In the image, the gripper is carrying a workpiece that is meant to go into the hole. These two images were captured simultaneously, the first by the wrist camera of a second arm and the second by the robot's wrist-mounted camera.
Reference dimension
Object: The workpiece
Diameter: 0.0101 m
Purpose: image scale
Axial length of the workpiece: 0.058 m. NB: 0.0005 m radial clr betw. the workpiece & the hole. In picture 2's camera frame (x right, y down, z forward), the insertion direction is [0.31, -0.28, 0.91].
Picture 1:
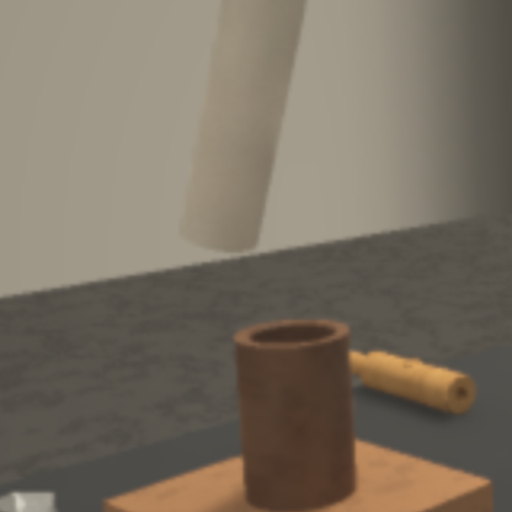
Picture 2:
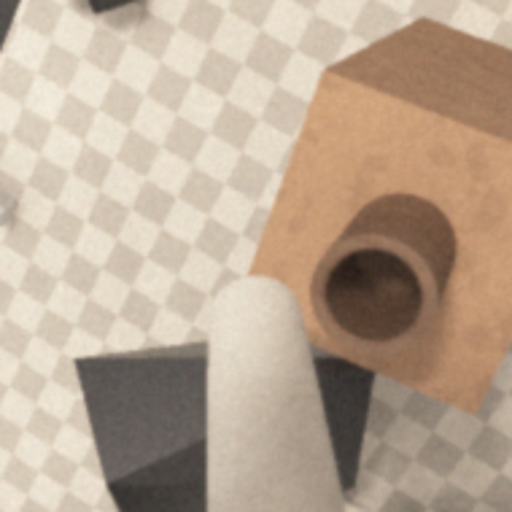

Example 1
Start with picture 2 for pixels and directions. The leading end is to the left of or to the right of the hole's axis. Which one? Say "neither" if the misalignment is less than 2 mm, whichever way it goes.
left
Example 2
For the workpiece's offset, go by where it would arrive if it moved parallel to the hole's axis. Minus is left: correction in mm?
10.6 mm
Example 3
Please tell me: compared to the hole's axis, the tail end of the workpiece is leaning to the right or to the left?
right
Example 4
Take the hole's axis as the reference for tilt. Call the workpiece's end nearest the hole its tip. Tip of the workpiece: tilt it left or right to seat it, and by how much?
Right by 17.7°
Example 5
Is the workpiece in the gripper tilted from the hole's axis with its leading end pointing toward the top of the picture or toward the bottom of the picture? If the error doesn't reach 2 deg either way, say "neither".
neither
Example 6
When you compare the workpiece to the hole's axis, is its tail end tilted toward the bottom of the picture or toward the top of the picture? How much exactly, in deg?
down, 1.4 deg
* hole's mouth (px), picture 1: (292, 332)
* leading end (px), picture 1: (218, 237)
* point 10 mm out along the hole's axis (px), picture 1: (288, 258)
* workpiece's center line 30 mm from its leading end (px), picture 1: (261, 17)
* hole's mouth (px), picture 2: (372, 296)
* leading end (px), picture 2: (255, 320)
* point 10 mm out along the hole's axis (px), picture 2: (356, 324)
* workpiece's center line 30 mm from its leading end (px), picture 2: (269, 452)
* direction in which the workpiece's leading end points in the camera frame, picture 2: [0.01, -0.32, 0.95]
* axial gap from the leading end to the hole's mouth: 12.3 mm
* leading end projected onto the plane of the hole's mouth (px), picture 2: (283, 287)
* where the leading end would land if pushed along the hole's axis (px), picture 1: (225, 326)
